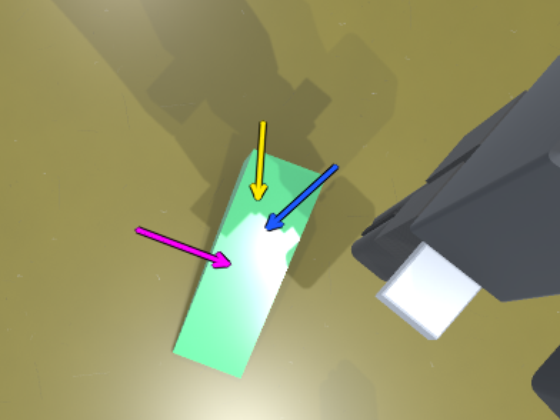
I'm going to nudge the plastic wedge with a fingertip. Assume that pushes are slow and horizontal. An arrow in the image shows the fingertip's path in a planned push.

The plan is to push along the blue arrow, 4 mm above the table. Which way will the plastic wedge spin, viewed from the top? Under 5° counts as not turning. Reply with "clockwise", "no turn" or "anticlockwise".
no turn
